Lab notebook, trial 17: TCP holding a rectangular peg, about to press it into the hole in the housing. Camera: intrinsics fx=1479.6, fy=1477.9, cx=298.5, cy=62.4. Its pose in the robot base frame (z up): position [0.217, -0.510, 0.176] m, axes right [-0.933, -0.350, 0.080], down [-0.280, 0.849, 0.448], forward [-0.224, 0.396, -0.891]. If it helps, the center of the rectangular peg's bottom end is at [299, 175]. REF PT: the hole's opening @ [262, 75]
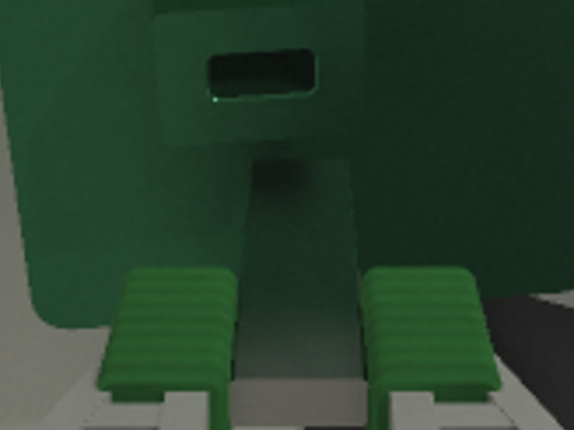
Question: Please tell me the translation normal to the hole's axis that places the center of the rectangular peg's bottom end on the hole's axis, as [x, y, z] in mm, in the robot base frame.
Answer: [4.9, -4.5, 0.0]
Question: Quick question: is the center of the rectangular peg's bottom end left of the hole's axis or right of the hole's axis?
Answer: Right
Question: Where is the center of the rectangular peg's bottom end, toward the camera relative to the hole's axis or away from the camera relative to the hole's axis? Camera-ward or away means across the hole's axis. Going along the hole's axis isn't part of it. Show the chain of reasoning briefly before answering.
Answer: Tip at [299, 175], hole at [262, 75]
Gap along the axis ≈ 10.7 mm
Pushed straight in, it lands at [291, 123]
Its miss has a component of 52.0 px away from the camera
Scale that way ≈ 8.32 px/mm
Offset = 52.0 / 8.32 = 6.2 mm
Answer: Away
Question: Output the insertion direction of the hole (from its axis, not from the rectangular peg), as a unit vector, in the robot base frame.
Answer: [0.00, 0.00, -1.00]
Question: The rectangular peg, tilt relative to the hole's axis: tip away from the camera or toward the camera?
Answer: Away
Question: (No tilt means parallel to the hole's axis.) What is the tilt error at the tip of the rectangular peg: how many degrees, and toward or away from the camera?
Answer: 10° away from the camera
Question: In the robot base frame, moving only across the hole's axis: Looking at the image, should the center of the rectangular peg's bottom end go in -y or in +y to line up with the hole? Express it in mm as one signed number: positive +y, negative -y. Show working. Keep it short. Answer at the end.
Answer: Move right ≈ -2.3 mm, along [-0.89, -0.46, 0.00]
Move away from the camera ≈ -6.2 mm, along [-0.46, 0.89, 0.00]
y: -2.3 × -0.46 + -6.2 × 0.89 = -4.5 mm
Answer: -4.5
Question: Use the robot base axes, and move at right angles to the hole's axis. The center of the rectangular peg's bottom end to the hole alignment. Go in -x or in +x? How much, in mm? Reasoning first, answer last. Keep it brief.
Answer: Move right ≈ -2.3 mm, along [-0.89, -0.46, 0.00]
Move away from the camera ≈ -6.2 mm, along [-0.46, 0.89, 0.00]
x: -2.3 × -0.89 + -6.2 × -0.46 = 4.9 mm
Answer: 4.9 mm +x
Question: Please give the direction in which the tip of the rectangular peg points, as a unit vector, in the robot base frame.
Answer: [-0.13, 0.13, -0.98]
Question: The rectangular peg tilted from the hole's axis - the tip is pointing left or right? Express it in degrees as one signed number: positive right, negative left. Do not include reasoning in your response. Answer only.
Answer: 3
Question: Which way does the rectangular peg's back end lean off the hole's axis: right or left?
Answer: Left
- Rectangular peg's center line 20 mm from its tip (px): [299, 258]
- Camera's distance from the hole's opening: 15.5 cm
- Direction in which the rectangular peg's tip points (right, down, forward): [0.00, -0.29, 0.96]
